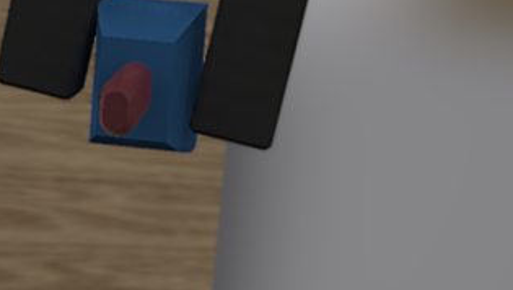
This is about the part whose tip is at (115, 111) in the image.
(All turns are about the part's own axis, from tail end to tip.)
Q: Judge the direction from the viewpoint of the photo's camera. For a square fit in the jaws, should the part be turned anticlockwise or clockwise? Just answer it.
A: Clockwise
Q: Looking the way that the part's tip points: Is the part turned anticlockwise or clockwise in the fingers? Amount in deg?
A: 8.6 degrees clockwise
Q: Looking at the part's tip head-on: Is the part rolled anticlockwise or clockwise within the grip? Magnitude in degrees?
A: 8.6 degrees anticlockwise
